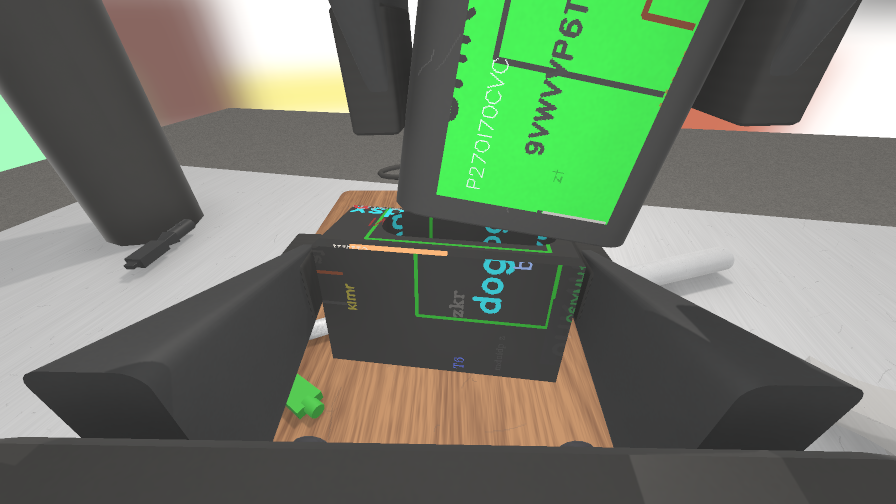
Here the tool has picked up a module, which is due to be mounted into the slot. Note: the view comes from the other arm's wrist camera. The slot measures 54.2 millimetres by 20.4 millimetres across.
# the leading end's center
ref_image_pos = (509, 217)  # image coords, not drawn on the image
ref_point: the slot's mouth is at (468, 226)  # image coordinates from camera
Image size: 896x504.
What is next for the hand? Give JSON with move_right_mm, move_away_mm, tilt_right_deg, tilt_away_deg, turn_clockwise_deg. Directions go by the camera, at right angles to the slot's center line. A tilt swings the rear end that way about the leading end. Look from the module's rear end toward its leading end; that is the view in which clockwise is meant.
{"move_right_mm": -10.5, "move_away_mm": 26.4, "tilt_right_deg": -9, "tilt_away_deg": 0, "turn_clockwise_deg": 6}

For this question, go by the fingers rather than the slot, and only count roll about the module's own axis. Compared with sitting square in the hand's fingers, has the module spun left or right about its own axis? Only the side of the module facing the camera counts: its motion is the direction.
right

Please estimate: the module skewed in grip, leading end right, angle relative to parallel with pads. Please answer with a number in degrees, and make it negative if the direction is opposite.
-12

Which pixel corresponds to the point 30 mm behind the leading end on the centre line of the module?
(555, 62)

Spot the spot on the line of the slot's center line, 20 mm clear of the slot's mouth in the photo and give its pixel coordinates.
(472, 162)

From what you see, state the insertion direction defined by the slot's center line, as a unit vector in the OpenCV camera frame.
[-0.03, 0.88, 0.47]

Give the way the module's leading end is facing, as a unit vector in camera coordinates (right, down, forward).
[-0.18, 0.86, 0.48]

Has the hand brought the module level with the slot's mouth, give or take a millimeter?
no

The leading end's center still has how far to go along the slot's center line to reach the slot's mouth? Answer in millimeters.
14.6 mm

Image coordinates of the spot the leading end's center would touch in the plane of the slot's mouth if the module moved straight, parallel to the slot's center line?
(502, 273)

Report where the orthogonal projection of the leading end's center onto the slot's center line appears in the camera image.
(471, 181)

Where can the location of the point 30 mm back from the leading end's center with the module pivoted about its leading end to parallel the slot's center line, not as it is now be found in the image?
(529, 59)
